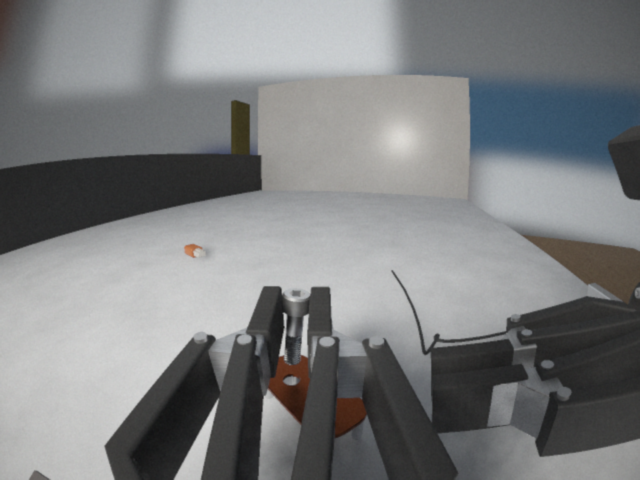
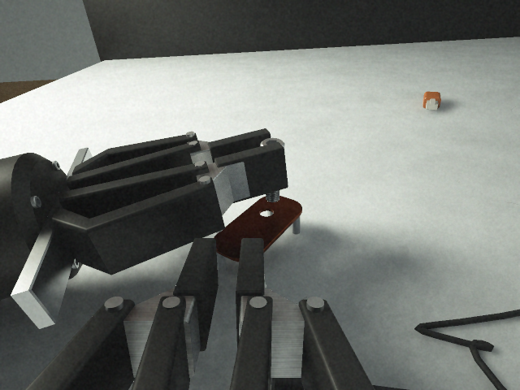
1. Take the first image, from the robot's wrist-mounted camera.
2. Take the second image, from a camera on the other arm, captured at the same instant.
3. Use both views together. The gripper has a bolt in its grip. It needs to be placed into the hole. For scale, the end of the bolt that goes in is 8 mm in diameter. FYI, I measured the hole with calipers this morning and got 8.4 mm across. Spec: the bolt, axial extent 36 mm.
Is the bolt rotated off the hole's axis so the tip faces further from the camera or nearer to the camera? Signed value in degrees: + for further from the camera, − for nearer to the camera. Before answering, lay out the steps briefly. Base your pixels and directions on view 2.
Tip at [272, 198]
30 mm back along its center line: [272, 153]
If it were straight, that would be at [270, 150]
The difference has a component of 2.5 px nearer to the camera
At about 0.8 px/mm, that's 2.5 / 0.8 = 3.1 mm
Its tail end leans asin(3.1 / 30) = 6° that way, so its tip points further from the camera
Answer: 6
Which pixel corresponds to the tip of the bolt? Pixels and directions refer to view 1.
[292, 360]
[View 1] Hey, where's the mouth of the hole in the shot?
[291, 379]
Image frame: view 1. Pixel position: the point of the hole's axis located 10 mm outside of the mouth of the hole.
[290, 363]
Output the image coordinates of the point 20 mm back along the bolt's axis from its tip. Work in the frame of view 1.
[294, 325]
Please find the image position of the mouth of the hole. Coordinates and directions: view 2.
[266, 212]
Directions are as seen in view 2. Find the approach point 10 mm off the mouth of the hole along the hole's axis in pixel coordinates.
[265, 197]
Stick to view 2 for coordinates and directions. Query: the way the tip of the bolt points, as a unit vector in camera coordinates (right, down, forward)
[0.03, 0.79, 0.61]
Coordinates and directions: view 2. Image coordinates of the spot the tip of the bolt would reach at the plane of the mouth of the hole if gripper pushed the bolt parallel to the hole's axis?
[273, 211]
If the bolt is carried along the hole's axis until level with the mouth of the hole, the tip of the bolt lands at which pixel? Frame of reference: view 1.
[293, 374]
